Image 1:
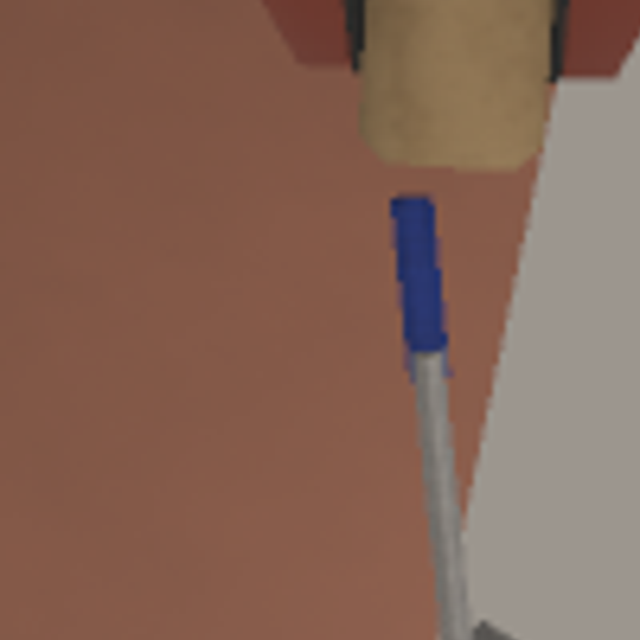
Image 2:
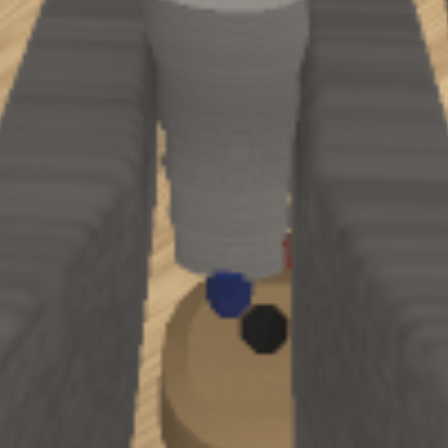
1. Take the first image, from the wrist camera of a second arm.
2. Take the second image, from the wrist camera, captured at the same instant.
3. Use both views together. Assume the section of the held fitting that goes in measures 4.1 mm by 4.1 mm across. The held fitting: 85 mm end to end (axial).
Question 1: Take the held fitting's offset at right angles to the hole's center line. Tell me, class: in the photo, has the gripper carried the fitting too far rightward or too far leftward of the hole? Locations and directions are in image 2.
It has carried it too far leftward.

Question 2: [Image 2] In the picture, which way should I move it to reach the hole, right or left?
right

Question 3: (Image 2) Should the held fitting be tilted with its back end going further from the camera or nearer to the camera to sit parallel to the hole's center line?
Further

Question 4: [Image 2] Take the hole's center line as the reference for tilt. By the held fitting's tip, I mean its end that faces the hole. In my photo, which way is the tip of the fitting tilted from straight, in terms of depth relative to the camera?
Away from the camera

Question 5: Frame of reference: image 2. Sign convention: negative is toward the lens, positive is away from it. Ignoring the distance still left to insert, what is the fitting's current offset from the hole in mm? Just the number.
1

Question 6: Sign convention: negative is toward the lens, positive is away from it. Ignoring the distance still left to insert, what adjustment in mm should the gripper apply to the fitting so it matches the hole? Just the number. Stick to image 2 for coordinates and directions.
-1

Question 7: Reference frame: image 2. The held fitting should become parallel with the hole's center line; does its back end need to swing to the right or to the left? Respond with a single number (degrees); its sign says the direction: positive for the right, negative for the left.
2

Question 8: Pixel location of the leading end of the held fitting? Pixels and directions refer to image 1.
x=411, y=197

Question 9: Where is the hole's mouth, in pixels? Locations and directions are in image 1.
x=429, y=160

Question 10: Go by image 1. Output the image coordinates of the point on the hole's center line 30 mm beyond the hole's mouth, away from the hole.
x=411, y=466

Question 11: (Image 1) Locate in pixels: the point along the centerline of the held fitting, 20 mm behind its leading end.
x=431, y=395

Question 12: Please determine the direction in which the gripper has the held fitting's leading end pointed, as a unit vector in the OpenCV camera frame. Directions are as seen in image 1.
[-0.10, -0.97, -0.22]

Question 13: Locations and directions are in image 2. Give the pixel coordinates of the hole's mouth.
x=264, y=328

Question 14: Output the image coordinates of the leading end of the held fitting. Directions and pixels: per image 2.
x=230, y=295

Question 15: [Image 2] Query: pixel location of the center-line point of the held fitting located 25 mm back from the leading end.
x=229, y=233

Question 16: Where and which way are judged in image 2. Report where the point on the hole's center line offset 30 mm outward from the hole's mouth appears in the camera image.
x=288, y=199

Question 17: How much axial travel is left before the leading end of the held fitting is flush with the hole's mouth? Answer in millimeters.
4 mm

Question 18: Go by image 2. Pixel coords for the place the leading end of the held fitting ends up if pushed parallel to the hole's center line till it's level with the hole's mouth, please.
x=227, y=310

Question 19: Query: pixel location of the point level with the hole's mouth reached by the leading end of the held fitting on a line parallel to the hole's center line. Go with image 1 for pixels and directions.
x=413, y=157

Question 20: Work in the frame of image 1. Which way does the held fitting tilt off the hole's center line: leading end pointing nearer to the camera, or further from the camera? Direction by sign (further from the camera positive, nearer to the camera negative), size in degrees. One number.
-3

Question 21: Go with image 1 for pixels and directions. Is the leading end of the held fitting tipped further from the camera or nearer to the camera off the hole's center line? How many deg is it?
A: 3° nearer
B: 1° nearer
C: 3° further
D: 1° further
A
